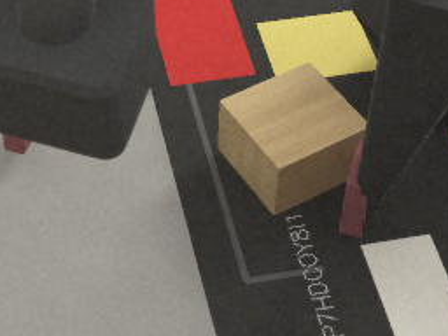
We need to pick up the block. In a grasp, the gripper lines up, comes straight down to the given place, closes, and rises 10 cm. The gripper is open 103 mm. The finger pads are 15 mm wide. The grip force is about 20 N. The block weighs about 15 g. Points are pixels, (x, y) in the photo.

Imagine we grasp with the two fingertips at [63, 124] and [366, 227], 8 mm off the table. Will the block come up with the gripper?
No
